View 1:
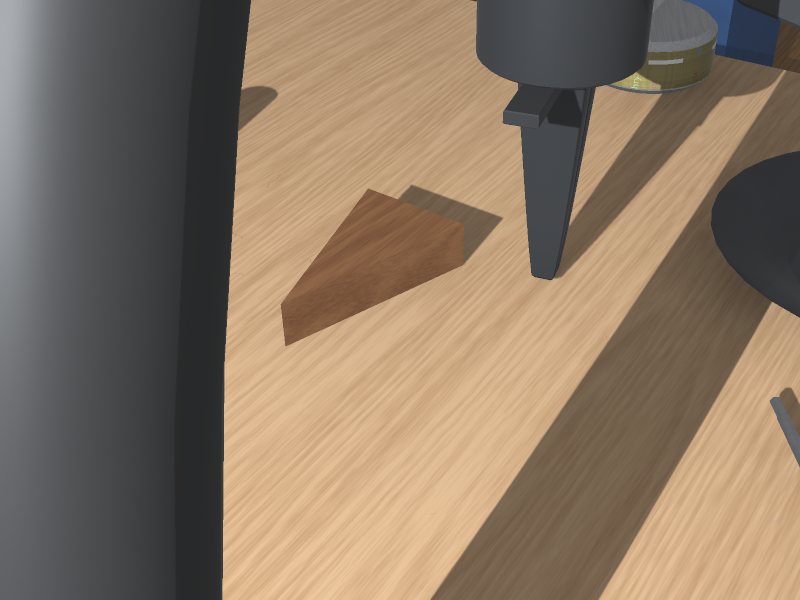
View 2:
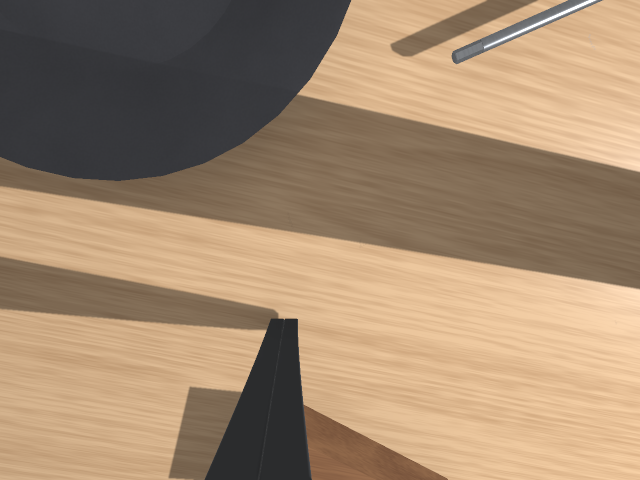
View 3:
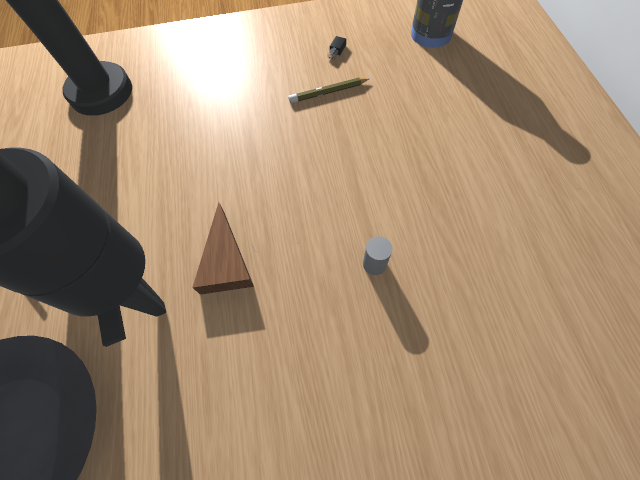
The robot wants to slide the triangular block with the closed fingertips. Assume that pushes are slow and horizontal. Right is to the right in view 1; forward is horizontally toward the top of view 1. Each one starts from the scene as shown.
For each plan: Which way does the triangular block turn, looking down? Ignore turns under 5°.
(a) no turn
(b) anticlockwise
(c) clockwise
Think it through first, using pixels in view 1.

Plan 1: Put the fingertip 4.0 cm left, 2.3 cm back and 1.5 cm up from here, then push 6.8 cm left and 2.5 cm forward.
Center of mass: (374, 256)
Path: (466, 276) to (322, 249)
Looking along the push, its line passes 1.2 cm left of the center of mass.
Pushing on the left turns it clockwise.
Answer: c

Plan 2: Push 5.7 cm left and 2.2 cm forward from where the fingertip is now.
Center of mass: (374, 256)
Path: (545, 273) to (428, 249)
Looking along the push, its line passes 2.6 cm right of the center of mass.
Pushing on the right turns it counterclockwise.
Answer: b

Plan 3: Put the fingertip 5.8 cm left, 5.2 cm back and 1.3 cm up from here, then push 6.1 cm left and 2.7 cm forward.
Center of mass: (374, 256)
Path: (428, 319) to (295, 286)
Looking along the push, its line passes 4.3 cm left of the center of mass.
Pushing on the left turns it clockwise.
Answer: c

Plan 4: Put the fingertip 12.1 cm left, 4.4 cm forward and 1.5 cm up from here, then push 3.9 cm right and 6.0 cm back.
Center of mass: (374, 256)
Path: (301, 204) to (374, 269)
Looking along the push, its line passes 1.1 cm right of the center of mass.
Pushing on the right turns it counterclockwise.
Answer: b

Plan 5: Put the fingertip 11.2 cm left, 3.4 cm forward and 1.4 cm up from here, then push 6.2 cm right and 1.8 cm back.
Center of mass: (374, 256)
Path: (318, 215) to (441, 232)
Looking along the push, its line passes 2.0 cm left of the center of mass.
Pushing on the left turns it clockwise.
Answer: c

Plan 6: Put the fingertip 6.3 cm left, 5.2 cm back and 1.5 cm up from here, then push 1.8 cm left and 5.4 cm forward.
Center of mass: (374, 256)
Path: (416, 316) to (377, 248)
Looking along the push, its line passes 0.1 cm right of the center of mass.
That leaves almost no lever to turn it.
Answer: a
